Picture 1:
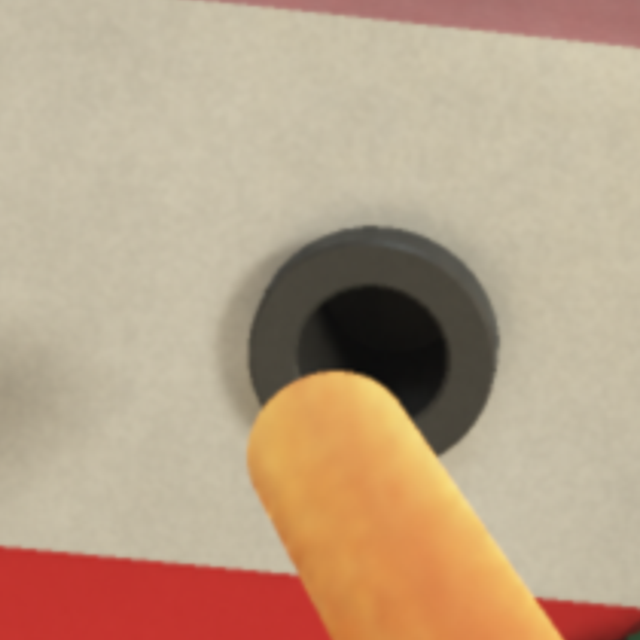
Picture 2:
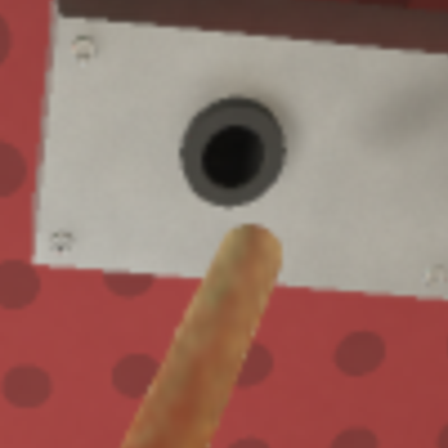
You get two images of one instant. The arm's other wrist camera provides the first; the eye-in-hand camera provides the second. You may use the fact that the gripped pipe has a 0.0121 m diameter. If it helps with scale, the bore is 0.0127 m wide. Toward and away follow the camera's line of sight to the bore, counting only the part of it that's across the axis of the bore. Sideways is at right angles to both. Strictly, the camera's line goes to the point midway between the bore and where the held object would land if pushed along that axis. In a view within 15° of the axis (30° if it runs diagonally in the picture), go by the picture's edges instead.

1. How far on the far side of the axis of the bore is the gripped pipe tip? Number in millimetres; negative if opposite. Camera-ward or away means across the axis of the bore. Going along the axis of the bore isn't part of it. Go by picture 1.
-4.5

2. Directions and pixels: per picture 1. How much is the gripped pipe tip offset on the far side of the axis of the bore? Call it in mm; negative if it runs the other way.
-4.5
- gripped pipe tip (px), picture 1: (329, 450)
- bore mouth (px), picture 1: (371, 359)
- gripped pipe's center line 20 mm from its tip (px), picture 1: (389, 550)
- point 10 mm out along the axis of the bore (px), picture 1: (359, 398)
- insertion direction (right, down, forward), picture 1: [-0.04, -0.28, 0.96]
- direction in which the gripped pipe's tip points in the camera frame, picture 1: [-0.35, -0.27, 0.90]
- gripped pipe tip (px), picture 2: (250, 255)
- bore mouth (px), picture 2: (233, 157)
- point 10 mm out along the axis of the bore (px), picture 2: (239, 177)
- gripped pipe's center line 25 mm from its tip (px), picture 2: (223, 317)
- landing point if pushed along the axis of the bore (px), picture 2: (229, 180)
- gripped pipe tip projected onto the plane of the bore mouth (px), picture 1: (376, 307)

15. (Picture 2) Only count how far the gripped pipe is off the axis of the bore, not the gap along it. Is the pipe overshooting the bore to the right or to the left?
left

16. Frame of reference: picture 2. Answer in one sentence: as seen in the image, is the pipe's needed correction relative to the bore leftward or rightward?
Its needed correction is rightward.

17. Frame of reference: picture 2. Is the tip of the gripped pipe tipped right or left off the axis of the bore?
right

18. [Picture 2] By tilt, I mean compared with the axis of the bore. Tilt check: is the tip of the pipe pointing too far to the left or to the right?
right
